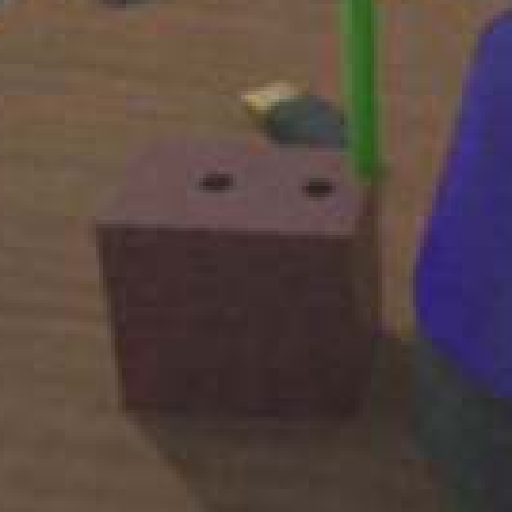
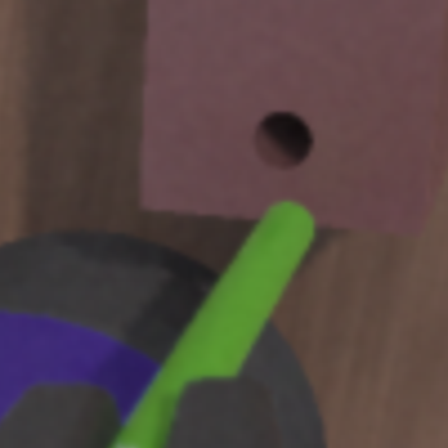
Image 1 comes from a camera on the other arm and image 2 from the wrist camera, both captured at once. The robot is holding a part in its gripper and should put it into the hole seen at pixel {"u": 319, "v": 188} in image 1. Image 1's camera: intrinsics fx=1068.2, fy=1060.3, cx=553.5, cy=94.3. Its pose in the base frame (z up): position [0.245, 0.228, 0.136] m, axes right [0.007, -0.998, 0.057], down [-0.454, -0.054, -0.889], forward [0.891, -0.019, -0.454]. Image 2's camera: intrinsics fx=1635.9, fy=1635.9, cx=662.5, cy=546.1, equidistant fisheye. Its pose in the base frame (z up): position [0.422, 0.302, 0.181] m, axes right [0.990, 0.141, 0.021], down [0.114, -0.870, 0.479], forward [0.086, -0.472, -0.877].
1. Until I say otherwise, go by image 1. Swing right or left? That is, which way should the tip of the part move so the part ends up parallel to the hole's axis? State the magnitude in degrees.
0°
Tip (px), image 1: (364, 170)
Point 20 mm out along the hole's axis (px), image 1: (314, 81)
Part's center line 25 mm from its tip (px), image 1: (360, 34)
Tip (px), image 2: (288, 227)
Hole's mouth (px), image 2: (283, 140)
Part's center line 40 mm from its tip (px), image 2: (178, 407)
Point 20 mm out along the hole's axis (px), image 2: (234, 204)
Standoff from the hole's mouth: 3.0 mm
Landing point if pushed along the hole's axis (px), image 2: (294, 217)
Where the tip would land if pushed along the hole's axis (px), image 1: (364, 185)
